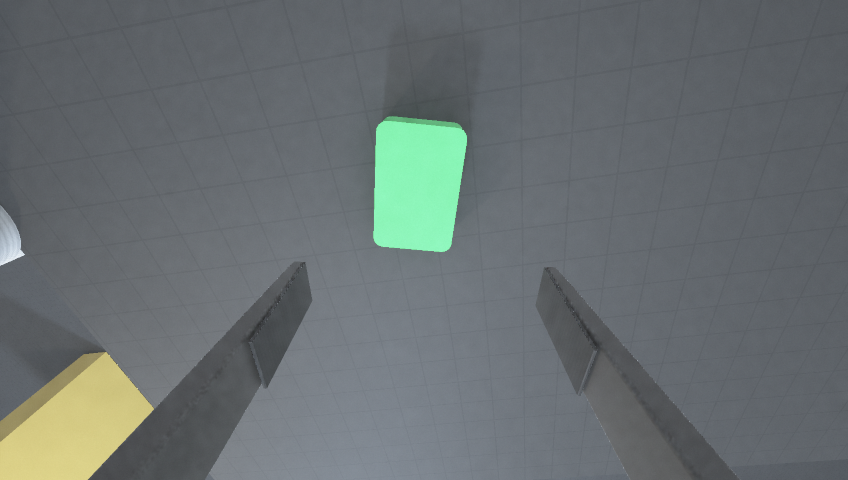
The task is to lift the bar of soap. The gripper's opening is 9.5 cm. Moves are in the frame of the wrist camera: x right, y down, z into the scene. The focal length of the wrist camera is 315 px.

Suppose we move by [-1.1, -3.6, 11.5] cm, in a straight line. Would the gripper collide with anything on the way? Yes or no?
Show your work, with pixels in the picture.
Path of the gripper's tip: [424, 284] to [410, 217]
Height above the table: 13.6 cm to 1.7 cm
Nothing is in the way.
Answer: No

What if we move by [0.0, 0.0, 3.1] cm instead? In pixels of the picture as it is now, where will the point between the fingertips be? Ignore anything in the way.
[423, 275]

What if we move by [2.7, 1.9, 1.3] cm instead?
[483, 322]

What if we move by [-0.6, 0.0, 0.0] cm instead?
[409, 284]

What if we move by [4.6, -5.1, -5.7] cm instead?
[621, 100]
